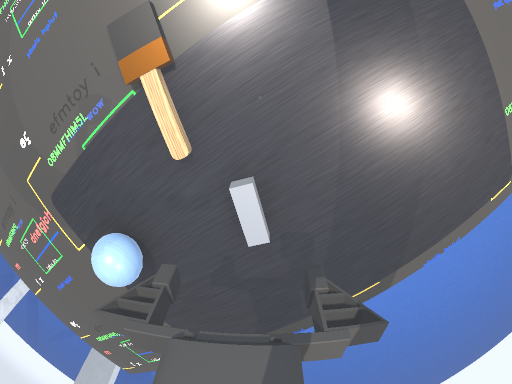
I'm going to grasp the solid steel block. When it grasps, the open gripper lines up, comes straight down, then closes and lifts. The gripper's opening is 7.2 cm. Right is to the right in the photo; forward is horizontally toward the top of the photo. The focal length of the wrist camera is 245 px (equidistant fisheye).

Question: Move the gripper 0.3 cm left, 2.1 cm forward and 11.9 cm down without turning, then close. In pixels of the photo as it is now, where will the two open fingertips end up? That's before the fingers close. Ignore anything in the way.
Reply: [209, 175] and [283, 176]

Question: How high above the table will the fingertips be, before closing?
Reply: 0.8 cm

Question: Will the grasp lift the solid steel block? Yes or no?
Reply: No
